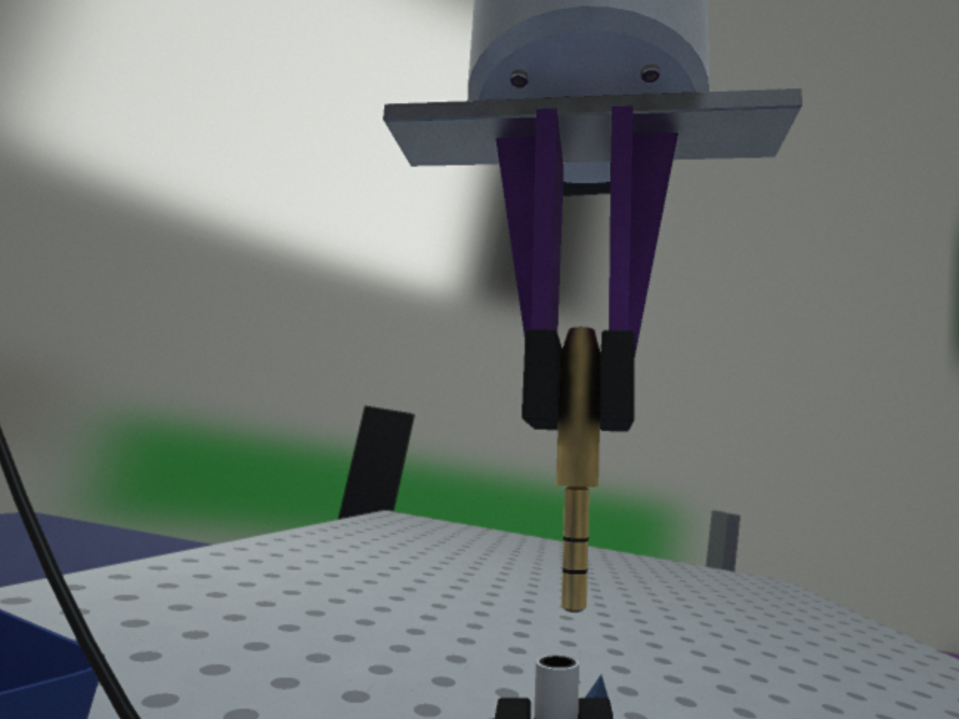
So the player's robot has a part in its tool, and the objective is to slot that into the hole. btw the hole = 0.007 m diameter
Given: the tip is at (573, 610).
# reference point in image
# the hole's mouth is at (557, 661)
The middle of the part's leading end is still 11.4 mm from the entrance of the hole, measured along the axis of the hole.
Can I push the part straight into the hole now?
Not yet. Tilt the part's rear end 2° to the far side, pivoting on its tip. Shift the part 4 mm left and 2 mm to the near side. Then guide it straight in.

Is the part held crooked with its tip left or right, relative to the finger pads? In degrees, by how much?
0°
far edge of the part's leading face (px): (573, 607)
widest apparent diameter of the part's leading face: 18 px
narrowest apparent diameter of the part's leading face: 5 px
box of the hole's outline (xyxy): [542, 657, 572, 667]
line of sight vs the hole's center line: 73°
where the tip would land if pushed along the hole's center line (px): (572, 660)
